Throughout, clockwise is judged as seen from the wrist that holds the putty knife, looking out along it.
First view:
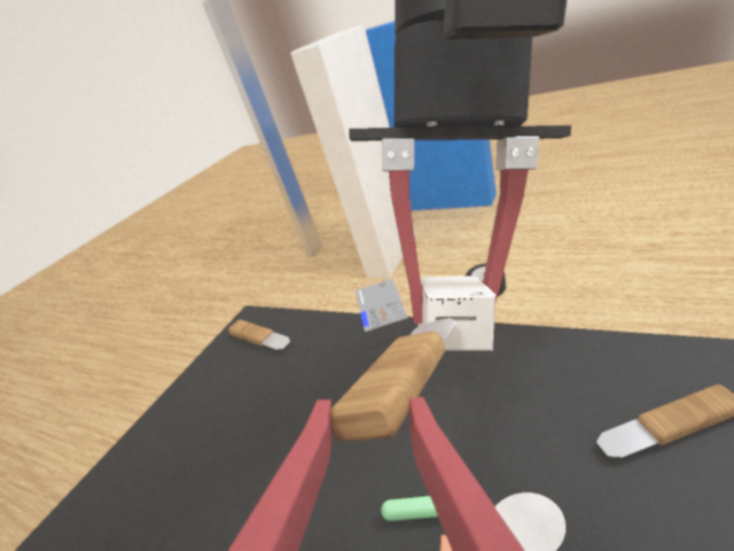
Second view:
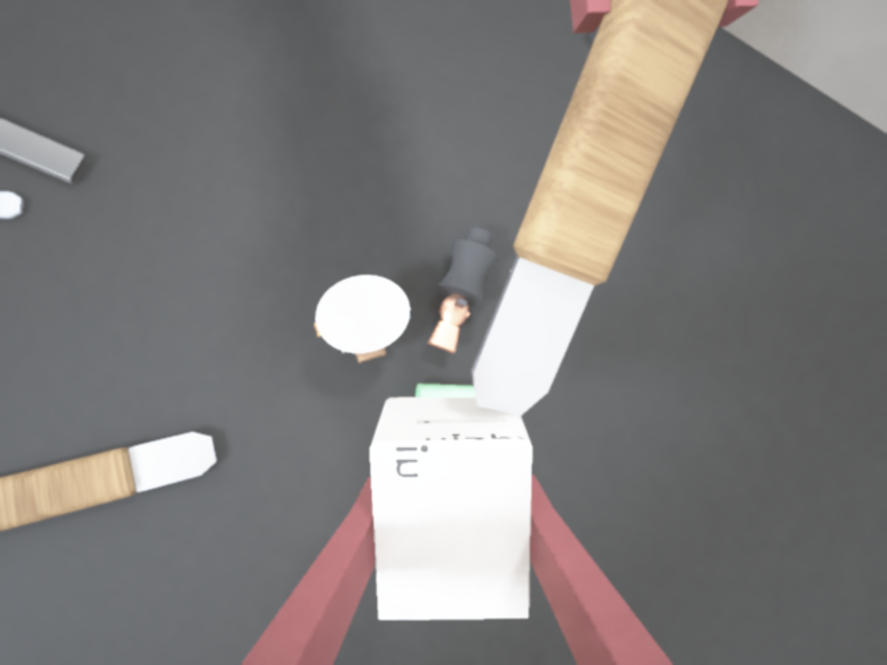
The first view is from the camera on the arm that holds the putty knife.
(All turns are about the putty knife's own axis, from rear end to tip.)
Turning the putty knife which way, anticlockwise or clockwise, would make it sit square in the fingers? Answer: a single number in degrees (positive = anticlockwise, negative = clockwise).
-17.9

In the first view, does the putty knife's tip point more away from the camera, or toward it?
Away
